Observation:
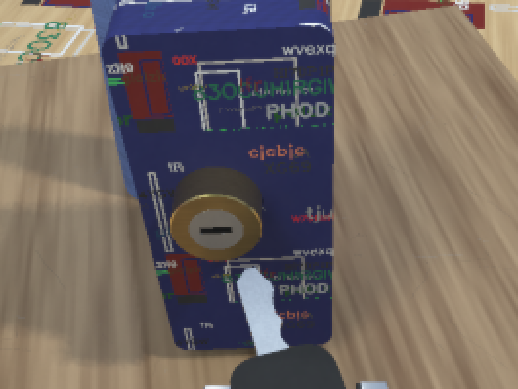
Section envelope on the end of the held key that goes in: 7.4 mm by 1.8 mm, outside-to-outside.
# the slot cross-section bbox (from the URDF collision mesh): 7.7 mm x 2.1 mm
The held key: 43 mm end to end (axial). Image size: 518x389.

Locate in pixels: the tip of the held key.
(250, 270)

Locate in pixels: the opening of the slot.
(216, 230)

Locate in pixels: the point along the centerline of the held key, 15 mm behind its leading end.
(267, 326)

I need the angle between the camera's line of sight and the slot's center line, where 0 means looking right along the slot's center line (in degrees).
44

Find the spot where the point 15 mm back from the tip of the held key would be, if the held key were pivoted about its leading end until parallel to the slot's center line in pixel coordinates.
(249, 324)

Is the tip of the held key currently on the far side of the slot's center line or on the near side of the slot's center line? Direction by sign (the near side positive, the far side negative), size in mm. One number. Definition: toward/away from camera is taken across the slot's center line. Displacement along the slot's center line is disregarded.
5.0

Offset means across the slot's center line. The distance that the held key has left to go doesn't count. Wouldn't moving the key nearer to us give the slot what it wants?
No

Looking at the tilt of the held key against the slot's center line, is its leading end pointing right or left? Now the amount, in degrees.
15° left

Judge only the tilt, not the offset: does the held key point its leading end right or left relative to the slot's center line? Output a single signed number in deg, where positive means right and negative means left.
-15

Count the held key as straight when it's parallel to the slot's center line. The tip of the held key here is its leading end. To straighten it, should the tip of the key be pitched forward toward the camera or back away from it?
The tip should be pitched back away from the camera.

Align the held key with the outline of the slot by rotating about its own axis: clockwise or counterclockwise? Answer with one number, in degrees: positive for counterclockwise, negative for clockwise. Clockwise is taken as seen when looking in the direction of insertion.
1

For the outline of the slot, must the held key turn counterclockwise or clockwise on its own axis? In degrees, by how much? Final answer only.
1° counterclockwise
